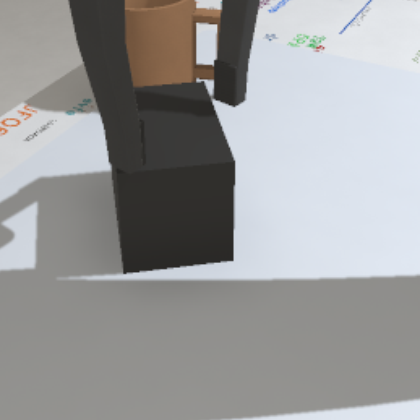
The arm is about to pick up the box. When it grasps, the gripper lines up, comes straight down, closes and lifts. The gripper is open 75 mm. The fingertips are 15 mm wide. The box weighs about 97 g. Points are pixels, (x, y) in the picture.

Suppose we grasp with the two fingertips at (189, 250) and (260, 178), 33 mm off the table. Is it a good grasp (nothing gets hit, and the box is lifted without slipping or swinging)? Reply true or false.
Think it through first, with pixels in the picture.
Way in: clear.
The fingers overlap it by 34 mm from their tips.
They meet a corner or a slope.
That's too steep for friction to hold.
Answer: false
